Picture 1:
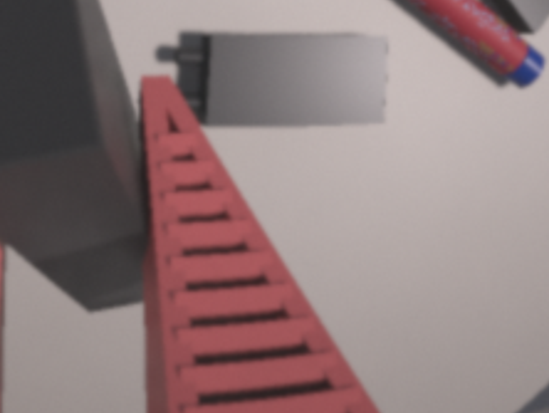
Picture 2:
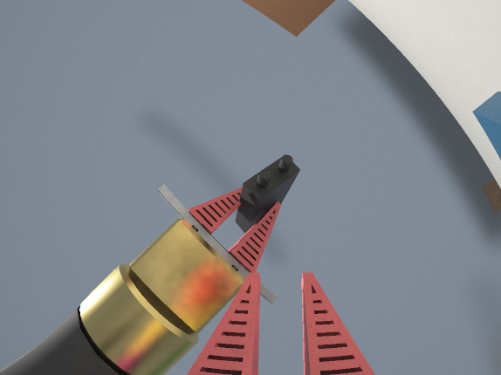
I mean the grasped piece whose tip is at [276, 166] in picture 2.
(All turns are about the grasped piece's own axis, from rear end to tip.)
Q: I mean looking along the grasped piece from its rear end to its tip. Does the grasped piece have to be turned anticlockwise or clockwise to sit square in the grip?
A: clockwise
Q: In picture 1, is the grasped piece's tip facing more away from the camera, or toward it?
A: away
